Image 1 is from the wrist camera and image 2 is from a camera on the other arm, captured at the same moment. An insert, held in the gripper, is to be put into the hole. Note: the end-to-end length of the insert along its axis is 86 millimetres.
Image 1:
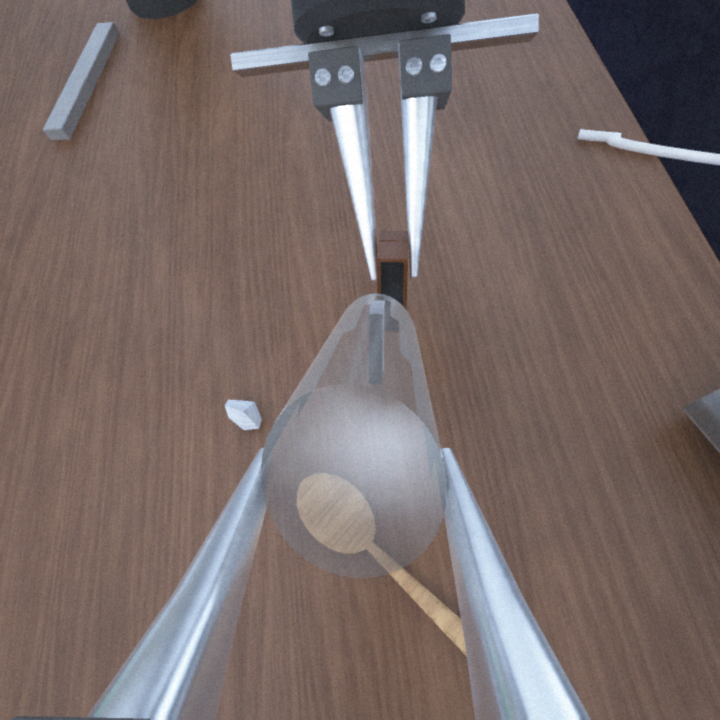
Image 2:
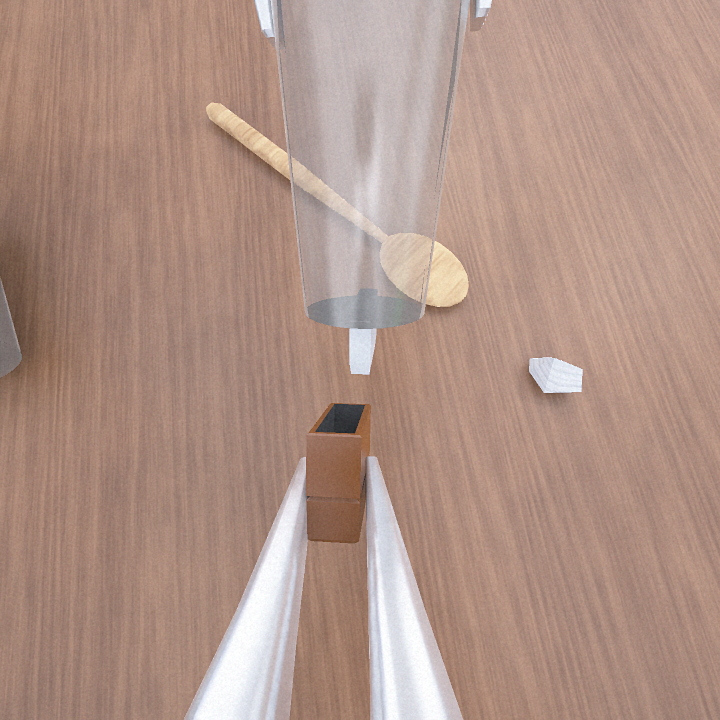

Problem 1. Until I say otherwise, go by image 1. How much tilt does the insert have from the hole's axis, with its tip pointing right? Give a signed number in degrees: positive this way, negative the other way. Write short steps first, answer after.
Tip at (378, 331)
50 mm back along its center line: (367, 403)
If it were straight, that would be at (369, 430)
The difference has a component of 3.9 px left
At about 3.34 px/mm, that's 3.9 / 3.34 = 1.2 mm
Its back end leans asin(1.2 / 50) = 1° that way, so its tip points right
=> +1
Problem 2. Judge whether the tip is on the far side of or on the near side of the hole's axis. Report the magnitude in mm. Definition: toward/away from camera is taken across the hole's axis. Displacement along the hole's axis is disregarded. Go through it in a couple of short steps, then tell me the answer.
Image 1: tip at (378, 331), hole at (391, 298)
Image 2: tip at (364, 358), hole at (343, 416)
Let g be the gap along the axis, d the offset away from image 1's camera, and s the offset to the right in image 1
s ≈ -4.0 mm
In image 1 it looks 13.1 mm out along the axis: 0.54 g + 0.84 d + 0.02 s = 13.1
In image 2 it looks 15.1 mm out along the axis: 0.98 g + 0.22 d + 0.04 s = 15.1
Solving: g = 14.1 mm, d = 6.6 mm
=> 6.6 mm to the far side
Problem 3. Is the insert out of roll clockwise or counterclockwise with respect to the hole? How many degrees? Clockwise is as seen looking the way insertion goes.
0°
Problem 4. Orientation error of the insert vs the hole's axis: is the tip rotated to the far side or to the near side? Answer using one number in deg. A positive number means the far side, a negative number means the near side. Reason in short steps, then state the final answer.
If it were straight, the insert would be seen about 37° from end-on
It's seen about 25° from end-on
Its back end leans 37 - 25 = 12° to the near side, so its tip points to the far side
=> +12
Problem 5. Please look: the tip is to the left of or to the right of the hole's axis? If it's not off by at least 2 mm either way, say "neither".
left
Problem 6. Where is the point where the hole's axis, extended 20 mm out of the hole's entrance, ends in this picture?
(389, 328)
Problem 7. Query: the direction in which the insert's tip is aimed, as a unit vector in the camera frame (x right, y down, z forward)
[0.10, -0.48, 0.87]
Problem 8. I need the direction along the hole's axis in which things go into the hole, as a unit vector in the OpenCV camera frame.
[0.09, -0.65, 0.76]
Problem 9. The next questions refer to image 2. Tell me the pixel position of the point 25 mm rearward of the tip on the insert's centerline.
(366, 260)
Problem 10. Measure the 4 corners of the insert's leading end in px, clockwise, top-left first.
(360, 345), (374, 345), (369, 374), (351, 373)
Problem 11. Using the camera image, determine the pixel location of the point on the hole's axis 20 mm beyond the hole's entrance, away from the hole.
(344, 336)
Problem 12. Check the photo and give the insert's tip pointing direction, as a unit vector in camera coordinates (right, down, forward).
[-0.02, 0.95, 0.30]
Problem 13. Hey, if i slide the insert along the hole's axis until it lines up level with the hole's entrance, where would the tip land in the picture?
(362, 412)
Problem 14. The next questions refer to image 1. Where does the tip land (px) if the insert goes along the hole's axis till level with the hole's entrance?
(380, 310)
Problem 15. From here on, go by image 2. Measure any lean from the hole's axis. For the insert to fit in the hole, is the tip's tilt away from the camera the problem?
Yes
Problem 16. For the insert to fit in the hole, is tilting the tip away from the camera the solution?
No
